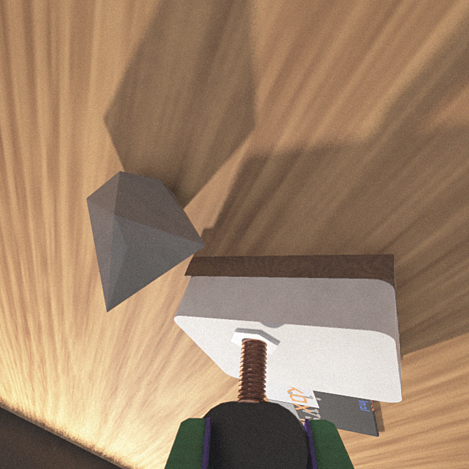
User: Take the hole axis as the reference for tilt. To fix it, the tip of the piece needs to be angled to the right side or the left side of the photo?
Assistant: It needs to be angled to the right side.
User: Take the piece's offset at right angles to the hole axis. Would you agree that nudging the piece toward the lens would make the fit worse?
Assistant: Yes
